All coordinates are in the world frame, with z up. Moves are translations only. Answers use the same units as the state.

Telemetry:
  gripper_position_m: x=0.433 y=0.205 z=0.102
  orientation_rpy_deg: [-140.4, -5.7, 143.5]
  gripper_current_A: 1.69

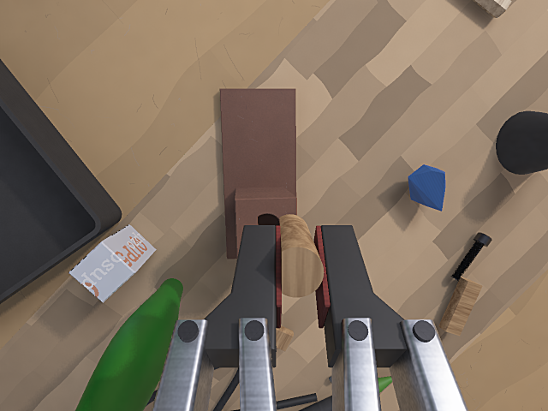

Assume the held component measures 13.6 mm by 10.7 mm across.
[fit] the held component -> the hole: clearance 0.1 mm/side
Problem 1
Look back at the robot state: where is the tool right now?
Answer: x=0.433 y=0.205 z=0.102

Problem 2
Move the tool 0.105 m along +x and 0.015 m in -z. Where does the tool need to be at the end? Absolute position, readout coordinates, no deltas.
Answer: x=0.538 y=0.205 z=0.087
